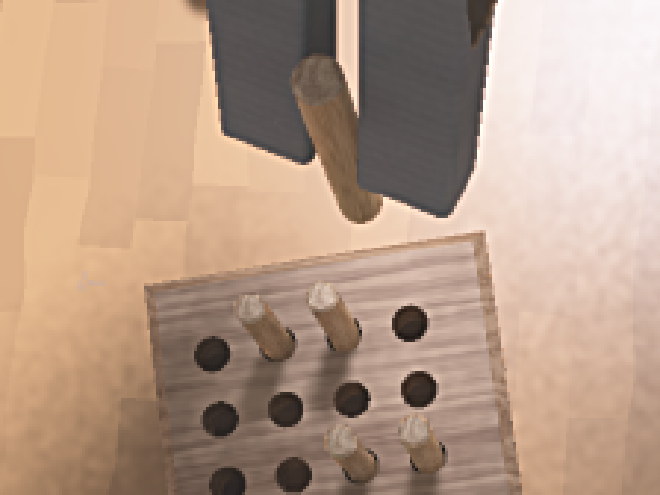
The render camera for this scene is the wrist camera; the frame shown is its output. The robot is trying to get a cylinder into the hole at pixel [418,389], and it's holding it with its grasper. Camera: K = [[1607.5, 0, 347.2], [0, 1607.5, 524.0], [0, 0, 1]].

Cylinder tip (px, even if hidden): (361, 203)
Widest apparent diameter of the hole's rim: 38 px
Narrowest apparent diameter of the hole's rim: 37 px
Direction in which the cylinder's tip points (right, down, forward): [0.12, 0.13, 0.98]
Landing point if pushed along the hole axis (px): (424, 362)
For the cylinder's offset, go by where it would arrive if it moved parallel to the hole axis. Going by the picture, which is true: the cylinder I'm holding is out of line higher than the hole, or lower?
higher
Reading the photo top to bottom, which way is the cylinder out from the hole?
Toward the top
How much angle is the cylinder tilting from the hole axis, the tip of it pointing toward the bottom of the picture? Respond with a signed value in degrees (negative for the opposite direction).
1
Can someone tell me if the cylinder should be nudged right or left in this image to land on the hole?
It should be nudged left.
